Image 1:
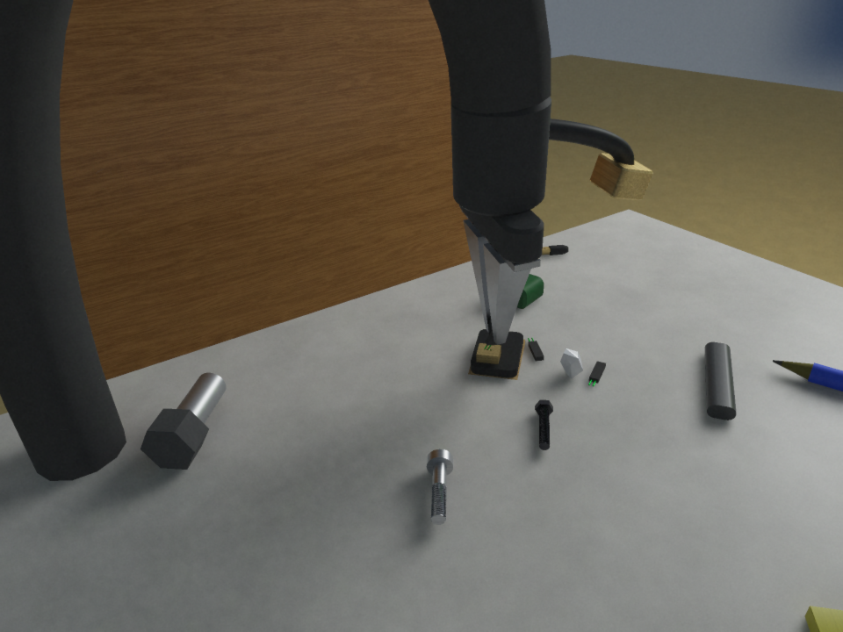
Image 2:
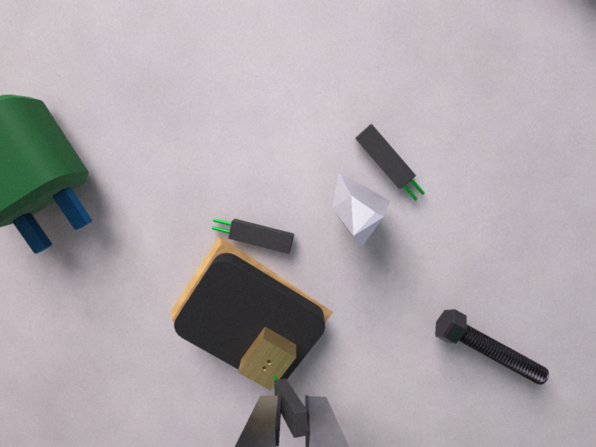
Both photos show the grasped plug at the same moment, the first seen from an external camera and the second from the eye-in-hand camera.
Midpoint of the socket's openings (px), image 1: [488, 349]
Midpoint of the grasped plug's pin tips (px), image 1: [486, 349]
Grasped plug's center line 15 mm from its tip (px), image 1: [492, 338]
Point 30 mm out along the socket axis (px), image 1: [488, 322]
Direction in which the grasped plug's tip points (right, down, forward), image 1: [-0.30, 0.64, 0.71]
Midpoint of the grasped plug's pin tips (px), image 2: [275, 381]
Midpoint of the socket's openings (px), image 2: [266, 365]
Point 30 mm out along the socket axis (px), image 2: [258, 423]
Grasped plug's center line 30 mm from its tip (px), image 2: [296, 417]
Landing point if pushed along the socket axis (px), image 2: [275, 373]
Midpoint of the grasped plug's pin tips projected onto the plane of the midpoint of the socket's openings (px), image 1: [486, 353]
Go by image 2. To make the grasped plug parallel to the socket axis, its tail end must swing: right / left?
Left
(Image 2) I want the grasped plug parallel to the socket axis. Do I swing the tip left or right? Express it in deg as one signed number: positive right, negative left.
15
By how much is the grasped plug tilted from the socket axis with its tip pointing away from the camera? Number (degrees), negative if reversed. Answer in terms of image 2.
19
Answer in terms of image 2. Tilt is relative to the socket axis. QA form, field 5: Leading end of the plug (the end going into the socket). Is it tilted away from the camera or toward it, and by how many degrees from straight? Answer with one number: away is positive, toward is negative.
19°
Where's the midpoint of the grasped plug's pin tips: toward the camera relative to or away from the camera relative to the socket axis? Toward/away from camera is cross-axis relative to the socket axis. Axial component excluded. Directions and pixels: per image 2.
Away
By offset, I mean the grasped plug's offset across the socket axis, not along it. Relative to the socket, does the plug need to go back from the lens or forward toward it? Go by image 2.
Forward toward the lens, 3 mm.
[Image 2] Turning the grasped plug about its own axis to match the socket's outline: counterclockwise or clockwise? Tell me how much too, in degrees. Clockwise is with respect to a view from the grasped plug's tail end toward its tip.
Clockwise, 33°
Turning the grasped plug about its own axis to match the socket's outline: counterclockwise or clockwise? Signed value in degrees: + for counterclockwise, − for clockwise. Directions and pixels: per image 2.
-33
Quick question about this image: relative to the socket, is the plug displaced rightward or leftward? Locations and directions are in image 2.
It's displaced rightward.
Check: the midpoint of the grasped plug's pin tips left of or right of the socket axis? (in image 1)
Left
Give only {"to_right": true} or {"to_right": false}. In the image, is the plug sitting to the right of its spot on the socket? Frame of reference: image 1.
{"to_right": false}
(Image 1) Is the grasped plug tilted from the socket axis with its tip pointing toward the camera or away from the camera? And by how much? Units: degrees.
Away, 10°
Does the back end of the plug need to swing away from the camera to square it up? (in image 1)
Yes
